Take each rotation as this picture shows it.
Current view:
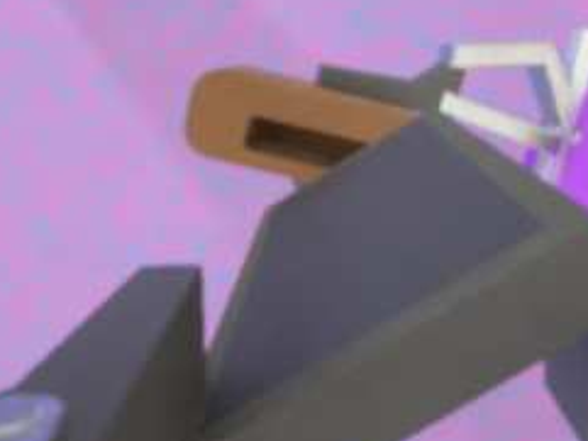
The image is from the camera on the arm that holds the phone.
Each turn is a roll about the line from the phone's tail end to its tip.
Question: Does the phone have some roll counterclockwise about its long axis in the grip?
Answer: Yes
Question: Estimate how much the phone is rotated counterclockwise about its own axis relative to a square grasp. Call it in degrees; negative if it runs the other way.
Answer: 31
